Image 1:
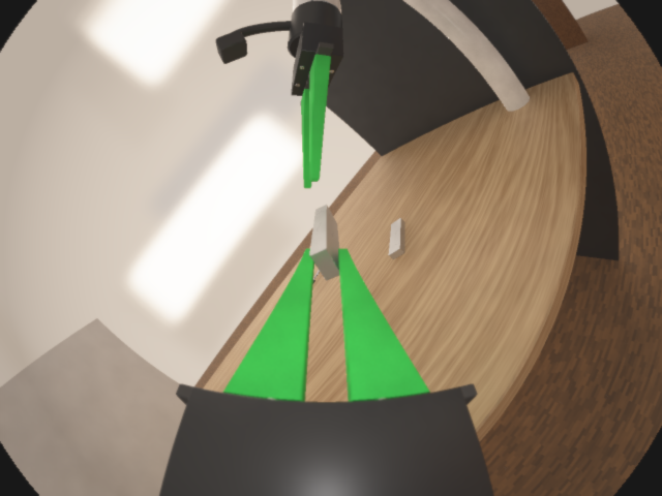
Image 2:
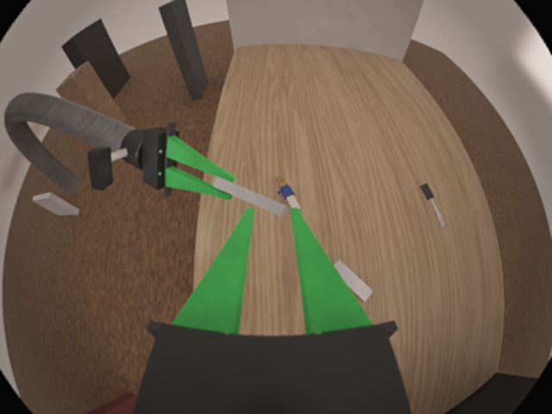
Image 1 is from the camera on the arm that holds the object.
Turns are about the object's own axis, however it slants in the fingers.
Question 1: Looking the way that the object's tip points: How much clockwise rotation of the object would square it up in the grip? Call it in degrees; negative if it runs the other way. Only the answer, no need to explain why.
+27
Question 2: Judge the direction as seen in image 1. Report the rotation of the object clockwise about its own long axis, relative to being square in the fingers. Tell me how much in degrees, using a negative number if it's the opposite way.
-27
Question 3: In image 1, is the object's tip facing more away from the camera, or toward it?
Away
